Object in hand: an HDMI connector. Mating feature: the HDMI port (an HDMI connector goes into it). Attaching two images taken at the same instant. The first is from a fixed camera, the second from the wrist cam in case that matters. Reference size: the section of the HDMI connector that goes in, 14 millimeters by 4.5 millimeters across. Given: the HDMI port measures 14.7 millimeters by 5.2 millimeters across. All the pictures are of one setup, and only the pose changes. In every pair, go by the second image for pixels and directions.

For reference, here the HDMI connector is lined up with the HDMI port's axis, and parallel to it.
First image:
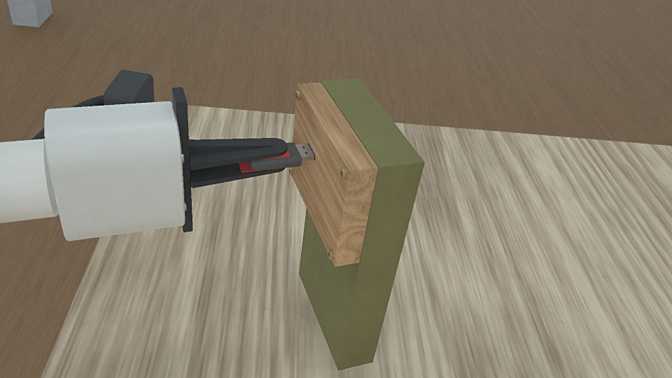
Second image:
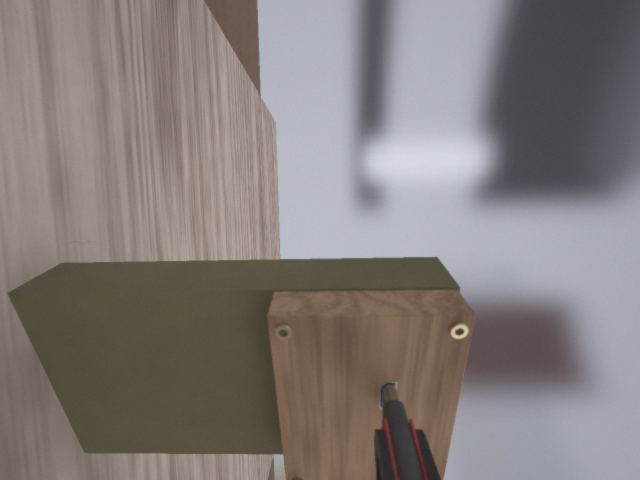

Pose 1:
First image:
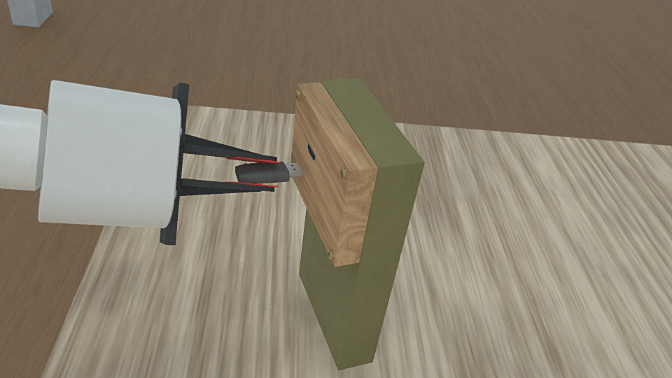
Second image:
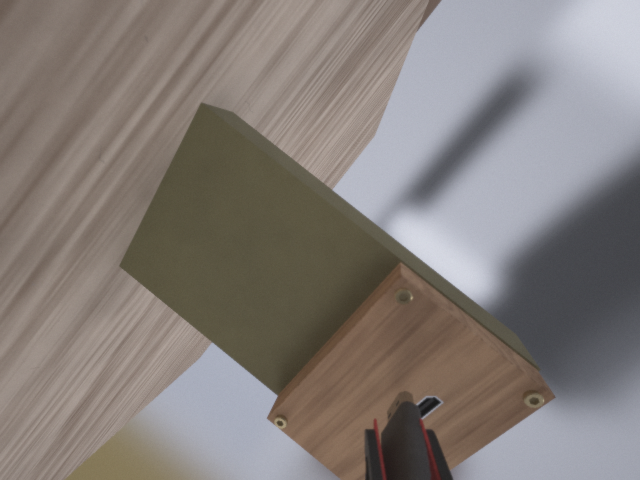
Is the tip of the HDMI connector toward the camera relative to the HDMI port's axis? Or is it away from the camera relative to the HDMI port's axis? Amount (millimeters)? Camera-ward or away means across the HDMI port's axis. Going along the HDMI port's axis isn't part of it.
7 mm toward

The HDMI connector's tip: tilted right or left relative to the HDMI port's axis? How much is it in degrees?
3° left

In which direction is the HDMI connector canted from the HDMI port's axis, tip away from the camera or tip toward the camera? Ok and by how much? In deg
2° away

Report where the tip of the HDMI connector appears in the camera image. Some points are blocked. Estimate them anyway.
(398, 404)

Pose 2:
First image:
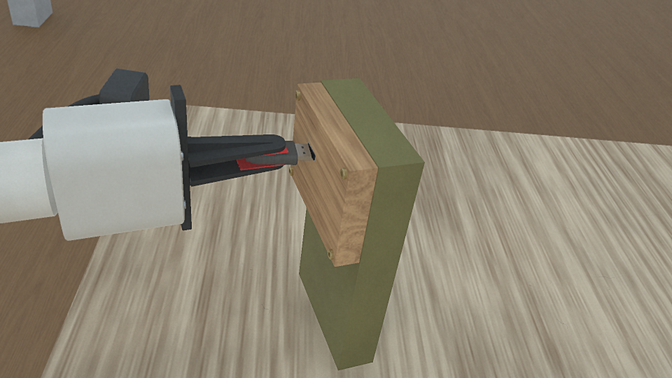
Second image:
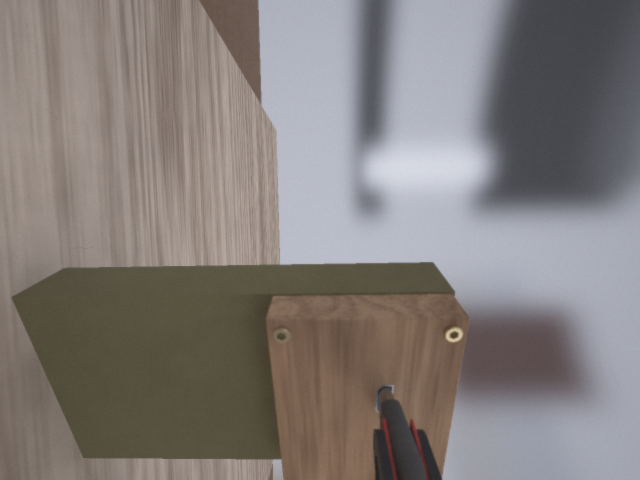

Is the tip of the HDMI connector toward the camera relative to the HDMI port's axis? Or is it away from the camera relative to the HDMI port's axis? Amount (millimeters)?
0 mm

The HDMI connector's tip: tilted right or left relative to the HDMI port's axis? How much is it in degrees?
4° left

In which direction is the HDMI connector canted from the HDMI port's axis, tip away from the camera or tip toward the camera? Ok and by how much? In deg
7° away

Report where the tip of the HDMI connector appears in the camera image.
(384, 403)

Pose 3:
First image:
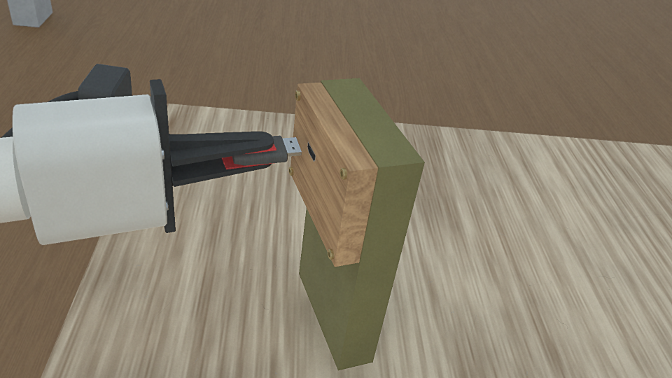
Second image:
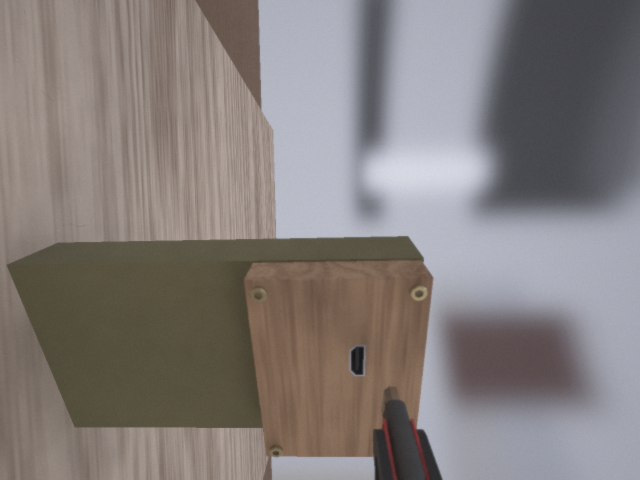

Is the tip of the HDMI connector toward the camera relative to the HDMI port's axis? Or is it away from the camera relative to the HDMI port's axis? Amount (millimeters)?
10 mm away

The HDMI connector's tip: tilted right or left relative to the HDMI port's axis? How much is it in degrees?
0°

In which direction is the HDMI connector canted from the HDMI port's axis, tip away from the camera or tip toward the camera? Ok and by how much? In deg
3° away

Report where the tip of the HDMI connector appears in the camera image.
(388, 400)

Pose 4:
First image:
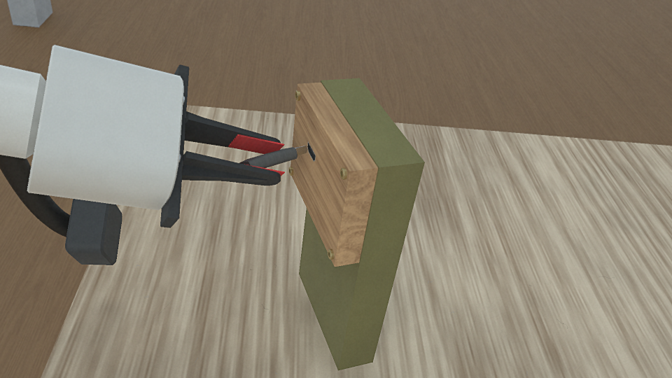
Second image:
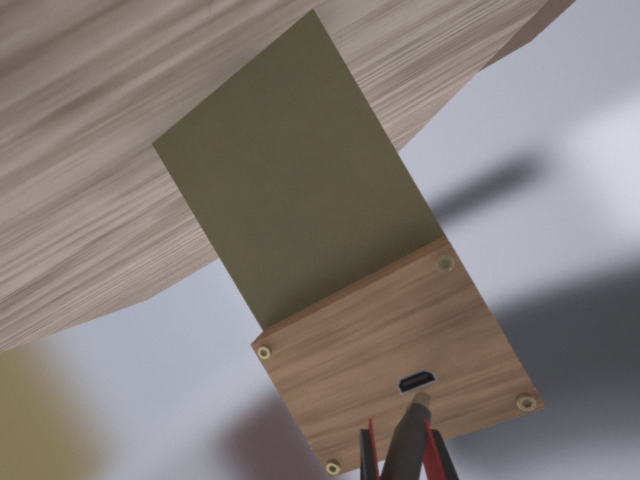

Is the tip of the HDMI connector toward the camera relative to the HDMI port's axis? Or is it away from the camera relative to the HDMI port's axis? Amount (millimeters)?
5 mm away

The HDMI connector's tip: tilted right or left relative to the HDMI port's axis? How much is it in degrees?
15° right

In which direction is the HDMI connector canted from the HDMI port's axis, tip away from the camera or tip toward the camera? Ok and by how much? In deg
7° toward

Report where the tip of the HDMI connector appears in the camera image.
(417, 403)

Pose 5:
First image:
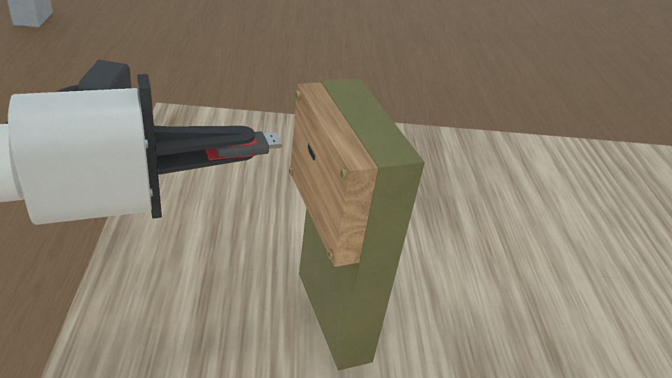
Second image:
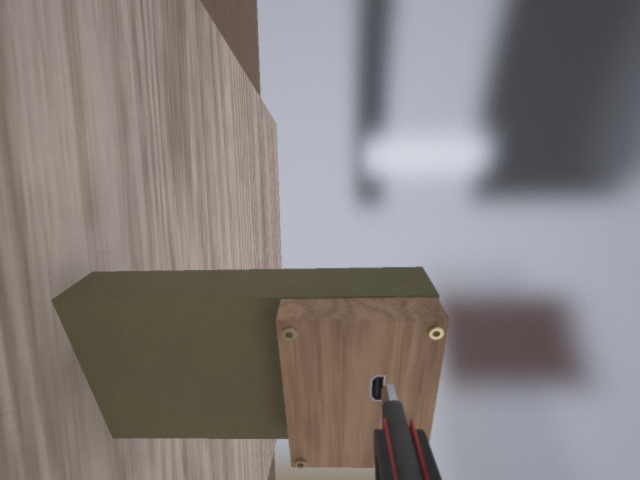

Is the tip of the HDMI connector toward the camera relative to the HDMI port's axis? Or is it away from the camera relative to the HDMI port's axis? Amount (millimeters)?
15 mm toward

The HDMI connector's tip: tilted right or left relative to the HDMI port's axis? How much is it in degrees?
0°

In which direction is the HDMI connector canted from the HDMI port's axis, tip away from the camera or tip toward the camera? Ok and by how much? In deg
1° toward

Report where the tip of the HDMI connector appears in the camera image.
(387, 396)
